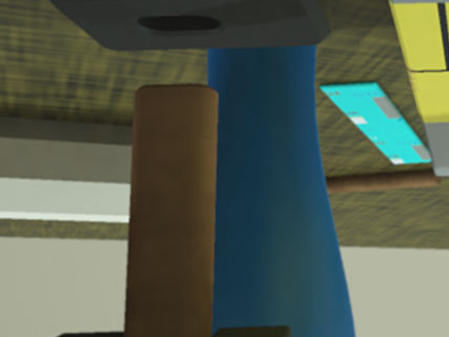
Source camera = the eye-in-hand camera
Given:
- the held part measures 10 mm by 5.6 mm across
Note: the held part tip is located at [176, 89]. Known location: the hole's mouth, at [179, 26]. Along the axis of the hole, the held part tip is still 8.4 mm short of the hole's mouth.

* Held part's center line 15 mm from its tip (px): [172, 208]
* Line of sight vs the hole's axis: 70 degrees
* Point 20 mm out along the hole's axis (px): [173, 181]
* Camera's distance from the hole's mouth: 12.6 cm
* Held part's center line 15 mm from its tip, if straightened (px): [172, 208]
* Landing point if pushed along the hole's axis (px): [179, 25]
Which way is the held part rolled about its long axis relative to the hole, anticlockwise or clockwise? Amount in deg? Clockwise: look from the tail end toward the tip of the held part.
0 degrees
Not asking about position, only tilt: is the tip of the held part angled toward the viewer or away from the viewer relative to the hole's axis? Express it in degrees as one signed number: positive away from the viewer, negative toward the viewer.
0
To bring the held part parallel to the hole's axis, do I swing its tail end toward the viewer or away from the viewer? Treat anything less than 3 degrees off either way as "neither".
neither
